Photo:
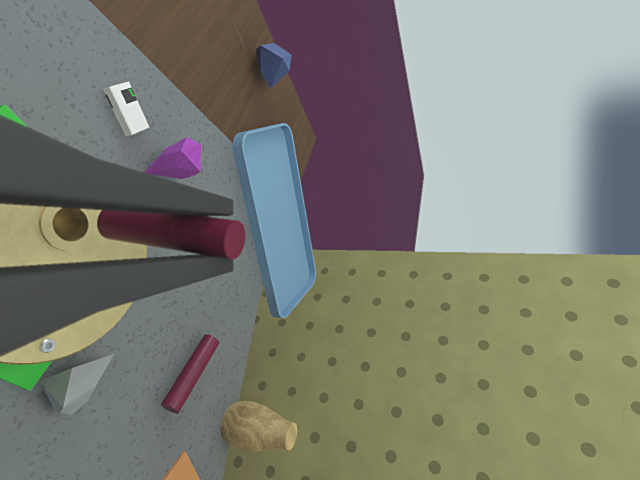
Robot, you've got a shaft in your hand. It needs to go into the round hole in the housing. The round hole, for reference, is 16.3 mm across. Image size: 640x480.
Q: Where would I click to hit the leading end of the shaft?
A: (112, 222)
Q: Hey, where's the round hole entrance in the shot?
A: (71, 223)
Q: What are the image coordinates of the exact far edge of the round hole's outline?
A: (88, 223)
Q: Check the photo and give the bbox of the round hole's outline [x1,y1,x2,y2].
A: [52, 206, 88, 241]
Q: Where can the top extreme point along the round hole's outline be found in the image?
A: (70, 206)
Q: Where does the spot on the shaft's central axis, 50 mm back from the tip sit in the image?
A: (215, 237)
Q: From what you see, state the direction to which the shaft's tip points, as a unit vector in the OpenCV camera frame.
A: [-0.94, -0.13, 0.31]
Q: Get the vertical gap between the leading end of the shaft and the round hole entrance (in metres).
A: 0.0333 m
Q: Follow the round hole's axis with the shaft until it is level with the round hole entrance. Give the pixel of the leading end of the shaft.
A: (62, 223)
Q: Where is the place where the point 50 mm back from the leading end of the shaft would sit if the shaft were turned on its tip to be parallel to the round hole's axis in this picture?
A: (206, 220)
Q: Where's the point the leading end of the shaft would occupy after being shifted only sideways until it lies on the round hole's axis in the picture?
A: (120, 222)
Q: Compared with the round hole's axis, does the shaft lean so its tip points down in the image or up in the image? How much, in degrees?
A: up, 7°
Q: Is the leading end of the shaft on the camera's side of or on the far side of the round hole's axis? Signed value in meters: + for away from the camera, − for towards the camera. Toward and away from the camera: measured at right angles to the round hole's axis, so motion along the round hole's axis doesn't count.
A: -0.0039
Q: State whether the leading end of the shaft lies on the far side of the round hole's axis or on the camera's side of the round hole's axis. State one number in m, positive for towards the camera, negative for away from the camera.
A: +0.0039
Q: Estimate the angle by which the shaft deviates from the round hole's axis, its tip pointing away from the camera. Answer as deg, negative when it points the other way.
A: -6
